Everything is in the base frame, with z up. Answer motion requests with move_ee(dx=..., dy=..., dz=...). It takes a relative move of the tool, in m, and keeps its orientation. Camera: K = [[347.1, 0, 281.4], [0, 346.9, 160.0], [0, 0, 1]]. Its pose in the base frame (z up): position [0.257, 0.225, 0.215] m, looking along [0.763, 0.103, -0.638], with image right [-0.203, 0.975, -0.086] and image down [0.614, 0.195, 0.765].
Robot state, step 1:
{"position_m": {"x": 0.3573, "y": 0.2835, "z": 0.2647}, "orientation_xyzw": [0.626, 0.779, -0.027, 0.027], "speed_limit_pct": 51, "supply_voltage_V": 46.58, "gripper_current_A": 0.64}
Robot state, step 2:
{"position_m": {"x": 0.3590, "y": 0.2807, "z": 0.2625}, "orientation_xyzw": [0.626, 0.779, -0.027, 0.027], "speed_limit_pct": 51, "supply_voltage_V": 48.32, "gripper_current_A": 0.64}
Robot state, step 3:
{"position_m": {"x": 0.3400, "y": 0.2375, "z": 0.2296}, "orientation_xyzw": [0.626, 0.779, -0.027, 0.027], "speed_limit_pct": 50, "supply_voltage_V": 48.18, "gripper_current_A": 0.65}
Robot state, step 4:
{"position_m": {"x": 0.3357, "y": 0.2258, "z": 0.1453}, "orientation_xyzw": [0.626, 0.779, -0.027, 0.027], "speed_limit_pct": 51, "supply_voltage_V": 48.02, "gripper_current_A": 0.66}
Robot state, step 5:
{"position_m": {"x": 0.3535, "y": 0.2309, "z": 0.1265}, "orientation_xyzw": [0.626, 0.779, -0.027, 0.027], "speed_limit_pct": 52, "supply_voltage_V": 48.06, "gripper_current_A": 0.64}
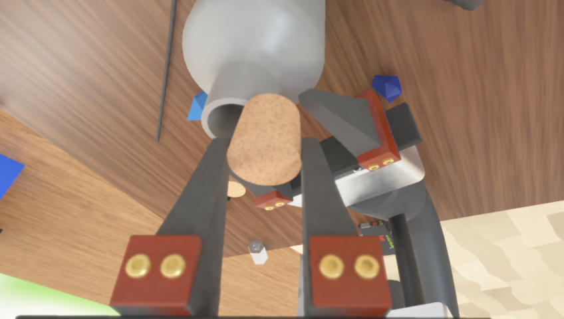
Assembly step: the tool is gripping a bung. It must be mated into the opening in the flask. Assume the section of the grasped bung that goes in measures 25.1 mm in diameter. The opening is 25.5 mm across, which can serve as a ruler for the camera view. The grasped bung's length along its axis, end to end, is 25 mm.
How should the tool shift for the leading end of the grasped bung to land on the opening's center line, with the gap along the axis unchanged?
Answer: move_ee(dx=0.0112, dy=-0.0131, dz=0.0000)
